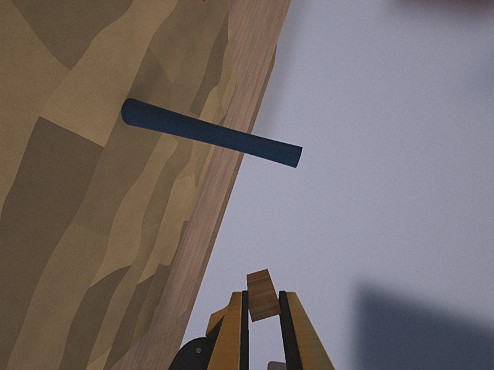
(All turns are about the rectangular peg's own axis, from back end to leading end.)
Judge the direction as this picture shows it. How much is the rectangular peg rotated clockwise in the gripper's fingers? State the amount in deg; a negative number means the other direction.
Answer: -16
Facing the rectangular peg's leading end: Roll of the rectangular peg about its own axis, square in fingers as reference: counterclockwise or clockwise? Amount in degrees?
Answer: 16 deg clockwise
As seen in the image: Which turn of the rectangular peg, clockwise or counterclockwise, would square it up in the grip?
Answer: clockwise
